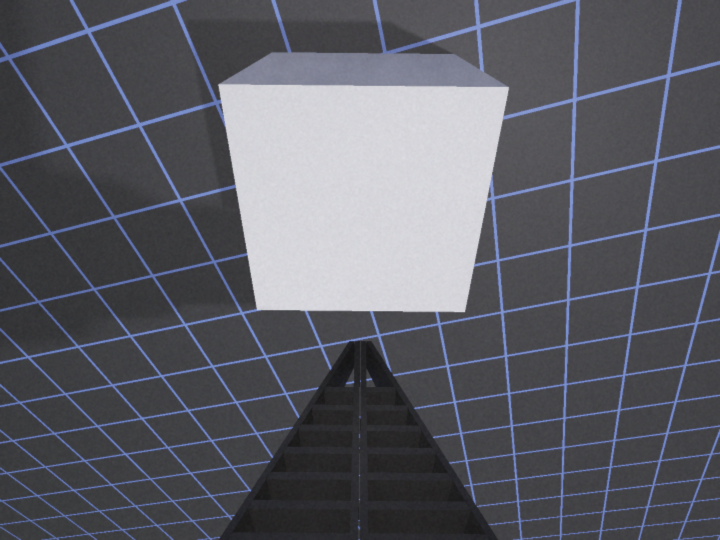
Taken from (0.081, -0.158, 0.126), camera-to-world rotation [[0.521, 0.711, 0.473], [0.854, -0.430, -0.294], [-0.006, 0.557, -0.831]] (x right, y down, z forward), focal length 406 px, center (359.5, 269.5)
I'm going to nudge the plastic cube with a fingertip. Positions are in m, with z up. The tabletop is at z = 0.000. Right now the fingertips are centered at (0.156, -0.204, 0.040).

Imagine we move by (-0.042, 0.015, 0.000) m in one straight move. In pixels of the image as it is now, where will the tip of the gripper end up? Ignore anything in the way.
(323, 222)

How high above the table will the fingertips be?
0.040 m

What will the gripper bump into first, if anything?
The plastic cube
